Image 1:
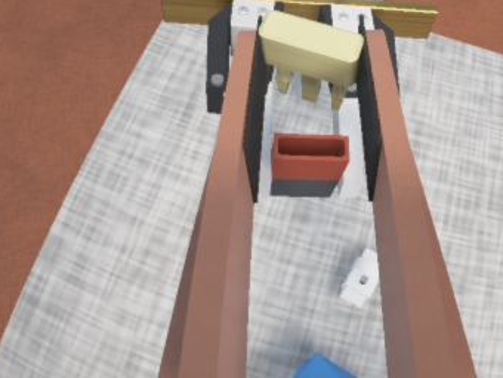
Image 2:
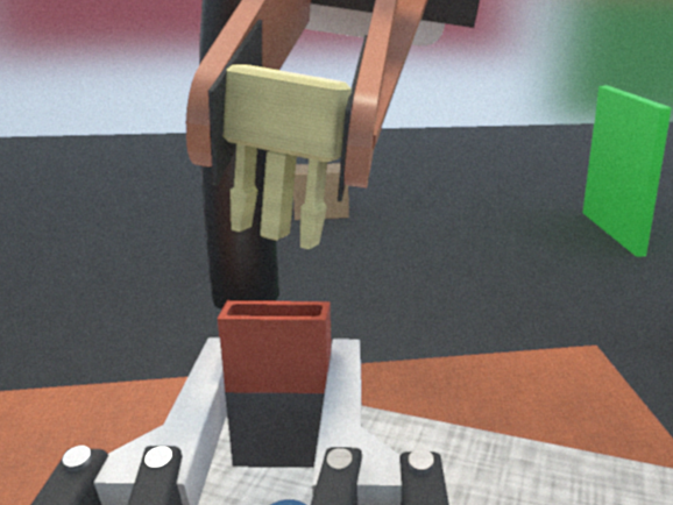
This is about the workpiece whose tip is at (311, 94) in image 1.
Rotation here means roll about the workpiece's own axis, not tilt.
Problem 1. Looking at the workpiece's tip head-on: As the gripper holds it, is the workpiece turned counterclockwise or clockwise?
Counterclockwise
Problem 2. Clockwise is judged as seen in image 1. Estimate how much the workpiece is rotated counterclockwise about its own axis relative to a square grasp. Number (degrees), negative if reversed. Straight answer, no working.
-19
